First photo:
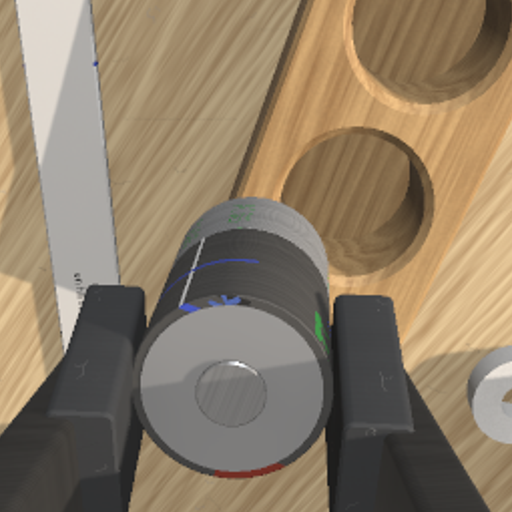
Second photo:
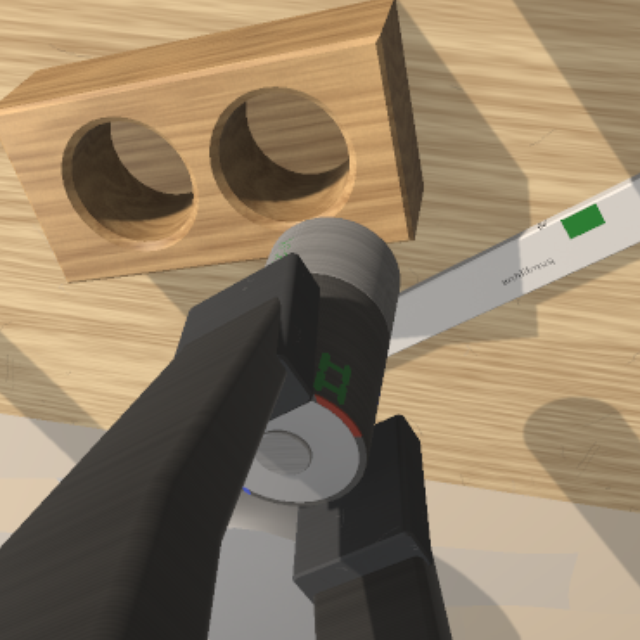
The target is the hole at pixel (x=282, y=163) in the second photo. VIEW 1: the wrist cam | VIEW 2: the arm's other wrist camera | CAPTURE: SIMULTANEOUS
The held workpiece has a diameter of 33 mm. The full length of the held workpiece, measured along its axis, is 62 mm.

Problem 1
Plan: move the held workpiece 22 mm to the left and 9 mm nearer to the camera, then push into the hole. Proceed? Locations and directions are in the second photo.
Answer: Yes. It's already straight, so go ahead.
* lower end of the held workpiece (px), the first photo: (252, 272)
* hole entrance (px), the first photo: (352, 210)
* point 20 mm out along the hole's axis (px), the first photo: (358, 235)
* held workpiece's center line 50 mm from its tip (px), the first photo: (236, 364)
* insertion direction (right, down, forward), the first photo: [0.04, -0.48, 0.87]
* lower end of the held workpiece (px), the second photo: (333, 277)
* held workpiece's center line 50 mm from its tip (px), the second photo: (294, 412)
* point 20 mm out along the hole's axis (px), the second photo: (265, 199)
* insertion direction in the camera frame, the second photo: [0.18, -0.67, 0.72]
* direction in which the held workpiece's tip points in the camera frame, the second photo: [0.18, -0.70, 0.70]
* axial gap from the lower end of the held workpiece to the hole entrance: 26 mm
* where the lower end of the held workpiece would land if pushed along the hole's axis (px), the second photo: (349, 225)
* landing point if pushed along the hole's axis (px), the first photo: (255, 235)
